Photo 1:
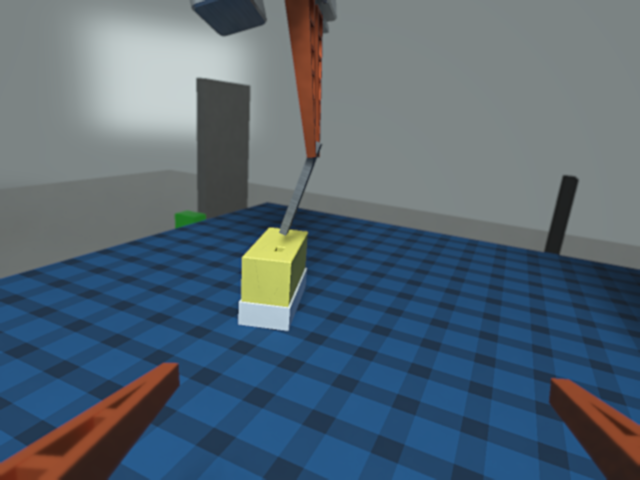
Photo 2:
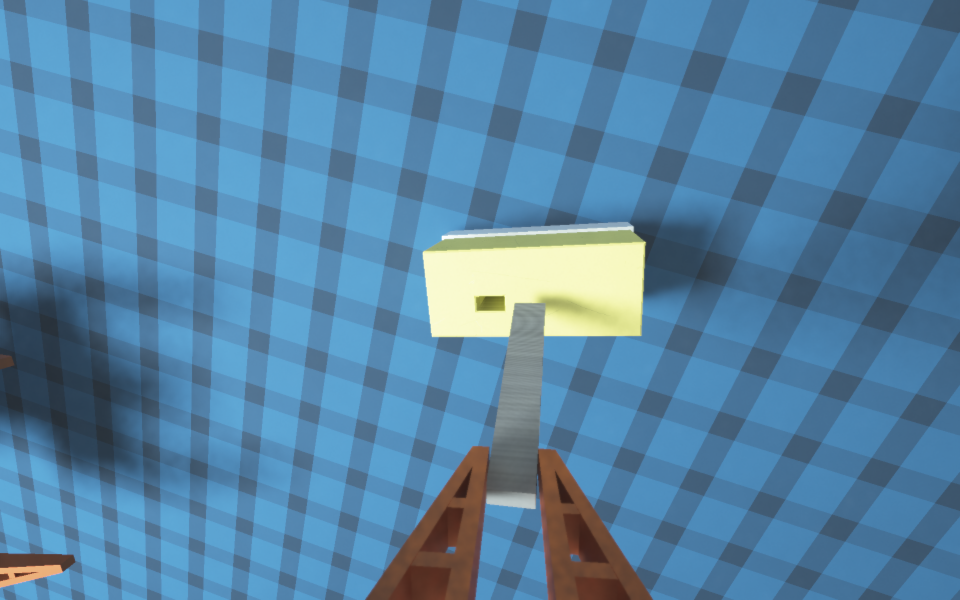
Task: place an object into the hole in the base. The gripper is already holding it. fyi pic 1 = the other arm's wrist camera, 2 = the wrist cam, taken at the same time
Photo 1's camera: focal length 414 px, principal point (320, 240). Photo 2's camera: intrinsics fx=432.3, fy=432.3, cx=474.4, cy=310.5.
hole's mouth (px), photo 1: (279, 249)
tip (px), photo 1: (283, 232)
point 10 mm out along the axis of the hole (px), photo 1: (280, 235)
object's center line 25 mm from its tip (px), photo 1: (295, 201)
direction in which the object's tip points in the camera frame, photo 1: [-0.36, 0.88, 0.31]
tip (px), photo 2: (529, 309)
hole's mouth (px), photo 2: (490, 303)
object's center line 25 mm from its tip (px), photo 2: (524, 359)
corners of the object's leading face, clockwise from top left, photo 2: (514, 302), (545, 303), (545, 316), (514, 315)
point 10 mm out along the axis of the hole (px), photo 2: (485, 312)
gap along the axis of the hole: 8.0 mm
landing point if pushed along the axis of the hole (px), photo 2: (531, 302)
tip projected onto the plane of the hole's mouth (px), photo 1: (283, 243)
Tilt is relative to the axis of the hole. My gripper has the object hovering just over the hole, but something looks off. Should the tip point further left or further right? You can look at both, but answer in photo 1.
Further right.
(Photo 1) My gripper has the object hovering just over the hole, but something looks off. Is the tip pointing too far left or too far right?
Too far left.
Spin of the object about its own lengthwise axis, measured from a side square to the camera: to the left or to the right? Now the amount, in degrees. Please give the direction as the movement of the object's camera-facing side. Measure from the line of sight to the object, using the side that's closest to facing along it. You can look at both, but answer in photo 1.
Unclear from this view: somewhere between 36.0 degrees left and 3.0 degrees left. A closer look or another angle would help.
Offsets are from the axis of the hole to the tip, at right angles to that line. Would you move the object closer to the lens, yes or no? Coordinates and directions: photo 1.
Yes
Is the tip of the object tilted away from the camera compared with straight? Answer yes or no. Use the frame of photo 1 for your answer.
yes
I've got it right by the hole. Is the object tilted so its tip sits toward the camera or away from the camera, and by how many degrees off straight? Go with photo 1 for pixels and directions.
Tip away from the camera, 3.8°
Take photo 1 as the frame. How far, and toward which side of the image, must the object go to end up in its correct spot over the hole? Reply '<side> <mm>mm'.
left 2.5mm
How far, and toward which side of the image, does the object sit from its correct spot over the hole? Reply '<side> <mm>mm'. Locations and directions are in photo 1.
right 2.5mm
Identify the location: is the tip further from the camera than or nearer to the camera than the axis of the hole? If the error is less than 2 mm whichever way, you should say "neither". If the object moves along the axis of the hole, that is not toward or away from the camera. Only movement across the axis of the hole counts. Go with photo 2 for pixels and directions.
nearer
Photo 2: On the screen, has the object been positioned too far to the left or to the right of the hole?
It has been positioned too far to the right.
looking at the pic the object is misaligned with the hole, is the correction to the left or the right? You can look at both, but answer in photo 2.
to the left
